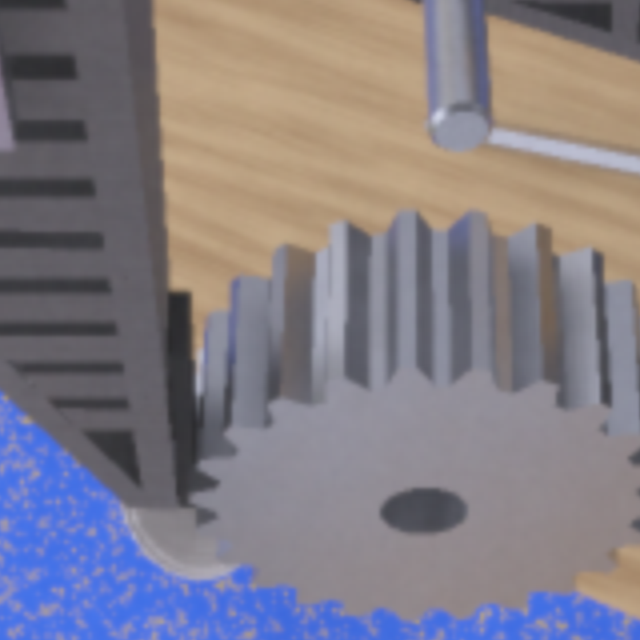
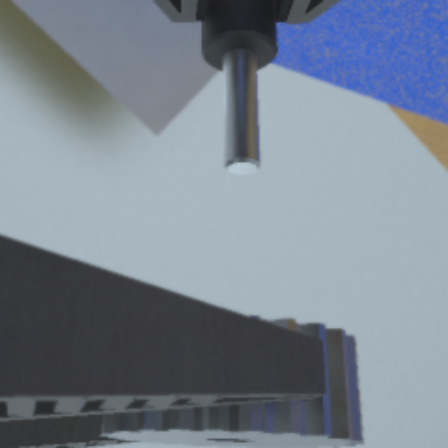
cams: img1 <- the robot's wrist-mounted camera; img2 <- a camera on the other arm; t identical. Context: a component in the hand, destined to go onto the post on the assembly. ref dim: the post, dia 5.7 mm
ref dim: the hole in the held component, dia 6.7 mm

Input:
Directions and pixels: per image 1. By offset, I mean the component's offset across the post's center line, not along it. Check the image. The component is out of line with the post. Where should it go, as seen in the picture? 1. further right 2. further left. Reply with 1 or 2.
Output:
1
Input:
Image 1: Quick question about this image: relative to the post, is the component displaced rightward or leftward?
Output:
It's displaced leftward.
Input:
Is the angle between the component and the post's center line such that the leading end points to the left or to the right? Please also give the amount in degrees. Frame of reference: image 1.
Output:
right, 1.8°
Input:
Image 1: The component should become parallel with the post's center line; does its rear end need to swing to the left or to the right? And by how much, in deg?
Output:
right, 1.8°
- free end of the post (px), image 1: (461, 131)
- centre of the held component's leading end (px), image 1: (423, 367)
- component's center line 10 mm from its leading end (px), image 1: (423, 474)
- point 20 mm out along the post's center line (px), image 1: (472, 319)
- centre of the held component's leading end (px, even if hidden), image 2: (229, 341)
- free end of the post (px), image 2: (242, 168)
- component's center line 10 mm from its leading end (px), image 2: (229, 414)
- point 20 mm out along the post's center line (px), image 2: (245, 294)
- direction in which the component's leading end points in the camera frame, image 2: [0.03, -0.90, 0.44]
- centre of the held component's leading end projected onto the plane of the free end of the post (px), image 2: (227, 178)
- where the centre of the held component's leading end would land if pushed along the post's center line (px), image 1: (412, 120)
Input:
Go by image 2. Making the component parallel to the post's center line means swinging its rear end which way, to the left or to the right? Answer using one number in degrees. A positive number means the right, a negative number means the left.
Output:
0.6
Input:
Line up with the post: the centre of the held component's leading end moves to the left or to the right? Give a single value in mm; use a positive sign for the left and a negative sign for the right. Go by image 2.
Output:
-2.4
